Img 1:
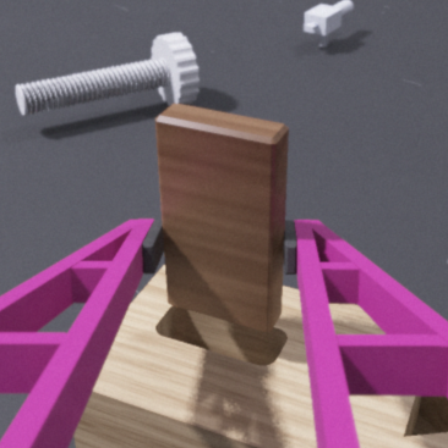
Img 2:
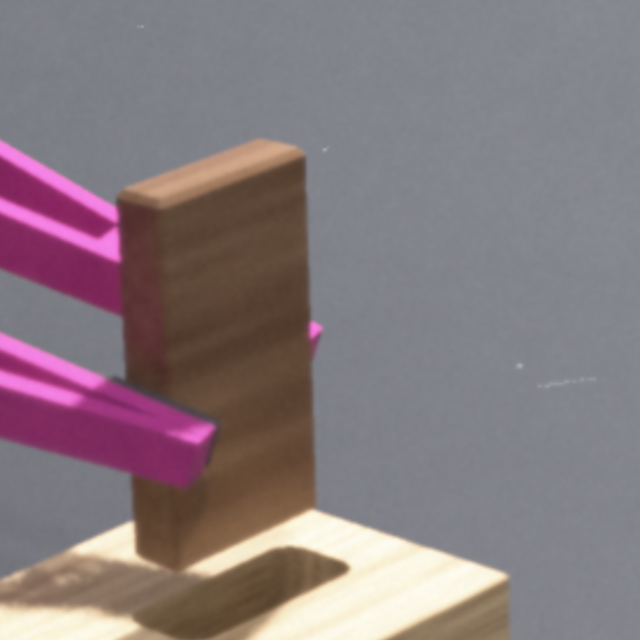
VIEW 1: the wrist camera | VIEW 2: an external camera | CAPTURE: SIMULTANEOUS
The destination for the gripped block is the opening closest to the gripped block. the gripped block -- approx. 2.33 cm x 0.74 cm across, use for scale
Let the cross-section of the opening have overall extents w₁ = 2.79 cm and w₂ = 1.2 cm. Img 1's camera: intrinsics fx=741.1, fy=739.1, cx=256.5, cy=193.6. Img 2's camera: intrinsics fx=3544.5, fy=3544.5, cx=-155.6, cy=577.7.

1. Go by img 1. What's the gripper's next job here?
It's lined up and straight, so push it straight in.
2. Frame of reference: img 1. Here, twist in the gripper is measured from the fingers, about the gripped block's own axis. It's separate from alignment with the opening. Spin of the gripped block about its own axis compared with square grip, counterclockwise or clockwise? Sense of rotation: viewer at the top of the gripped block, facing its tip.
Clockwise
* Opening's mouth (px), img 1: (221, 332)
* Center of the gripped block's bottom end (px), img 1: (224, 310)
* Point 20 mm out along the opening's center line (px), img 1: (219, 257)
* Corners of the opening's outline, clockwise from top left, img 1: (176, 299), (291, 332), (271, 369), (150, 332)
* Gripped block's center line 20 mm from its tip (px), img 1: (223, 231)
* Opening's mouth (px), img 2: (242, 592)
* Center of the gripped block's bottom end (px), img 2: (226, 535)
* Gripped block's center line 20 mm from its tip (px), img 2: (219, 372)
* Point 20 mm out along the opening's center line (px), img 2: (236, 431)
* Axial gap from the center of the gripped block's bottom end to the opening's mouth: 7.3 mm
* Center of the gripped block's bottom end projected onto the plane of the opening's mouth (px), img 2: (229, 593)
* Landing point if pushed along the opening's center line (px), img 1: (224, 336)
